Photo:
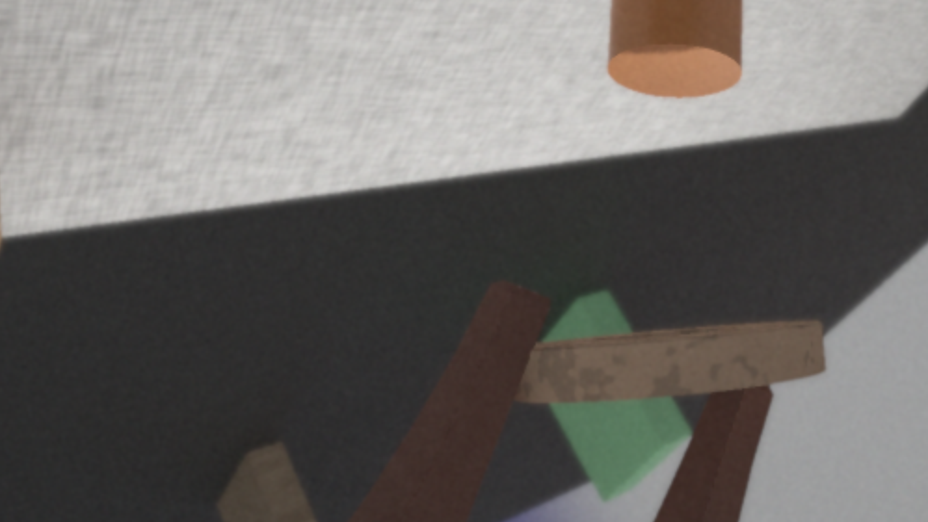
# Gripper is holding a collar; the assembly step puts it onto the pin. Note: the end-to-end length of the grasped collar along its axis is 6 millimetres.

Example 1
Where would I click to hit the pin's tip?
[675, 72]
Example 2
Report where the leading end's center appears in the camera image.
[667, 333]
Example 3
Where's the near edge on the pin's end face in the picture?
[675, 44]
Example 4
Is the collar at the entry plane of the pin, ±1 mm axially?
no
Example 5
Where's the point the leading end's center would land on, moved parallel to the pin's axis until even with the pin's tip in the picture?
[675, 91]
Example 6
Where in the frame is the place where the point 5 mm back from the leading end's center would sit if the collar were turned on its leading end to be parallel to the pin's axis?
[666, 372]
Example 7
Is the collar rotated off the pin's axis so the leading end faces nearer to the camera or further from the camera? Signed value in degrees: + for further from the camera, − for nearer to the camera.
-10
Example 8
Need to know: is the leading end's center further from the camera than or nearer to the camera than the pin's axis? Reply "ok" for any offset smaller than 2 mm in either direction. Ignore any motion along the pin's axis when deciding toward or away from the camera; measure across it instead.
further
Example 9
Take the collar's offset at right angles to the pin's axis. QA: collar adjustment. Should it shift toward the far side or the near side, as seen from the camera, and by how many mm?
Near side, 6.4 mm
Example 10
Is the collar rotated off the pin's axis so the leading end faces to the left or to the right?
left
